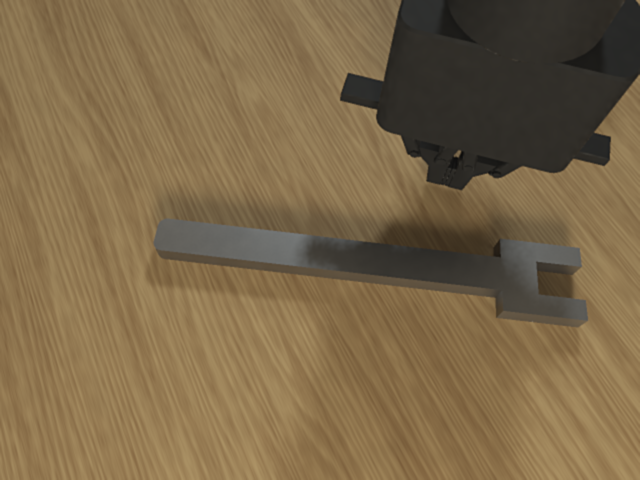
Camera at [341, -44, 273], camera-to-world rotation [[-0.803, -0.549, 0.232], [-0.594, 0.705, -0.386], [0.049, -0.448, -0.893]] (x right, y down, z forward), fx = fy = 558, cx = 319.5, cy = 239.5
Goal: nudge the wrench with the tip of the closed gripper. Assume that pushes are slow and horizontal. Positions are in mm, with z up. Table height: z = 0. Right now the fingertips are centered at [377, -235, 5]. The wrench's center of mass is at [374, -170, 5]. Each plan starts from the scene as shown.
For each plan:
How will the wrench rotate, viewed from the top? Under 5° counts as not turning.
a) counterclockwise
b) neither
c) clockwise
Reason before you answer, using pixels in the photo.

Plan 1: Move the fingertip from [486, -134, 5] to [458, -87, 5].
Center of mass: [387, 264]
Path: [183, 197] to [160, 288]
Looking along the push, its line passes 115 mm right of the center of mass.
Pushing on the right turns it counterclockwise.
Answer: a

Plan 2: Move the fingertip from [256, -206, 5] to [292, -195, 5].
Center of mass: [387, 264]
Path: [620, 344] to [547, 318]
The line of the push goes through the center of mass.
That leaves almost no lever to turn it.
Answer: b

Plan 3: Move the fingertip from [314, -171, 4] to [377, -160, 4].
Center of mass: [387, 264]
Path: [486, 329] to [371, 276]
Looking along the push, its line passes 9 mm left of the center of mass.
The fingertip meets that side 70° from head-on, so it slides along it, and the force ends up near the center of mass.
Answer: b
